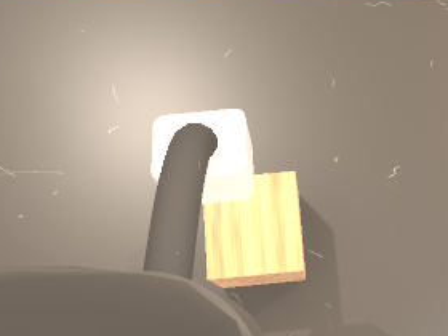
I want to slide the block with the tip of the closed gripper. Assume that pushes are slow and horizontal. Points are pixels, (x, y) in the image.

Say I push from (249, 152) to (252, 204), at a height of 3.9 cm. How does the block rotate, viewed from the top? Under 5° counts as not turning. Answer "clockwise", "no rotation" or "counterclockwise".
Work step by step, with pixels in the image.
In the image, it goes mostly down.
The center of mass is at (257, 232). Projected to the push's height, it's at (254, 228).
The push's line passes through the center of mass.
Pushing down, through the center of mass, slides it with almost no turn.
Answer: no rotation
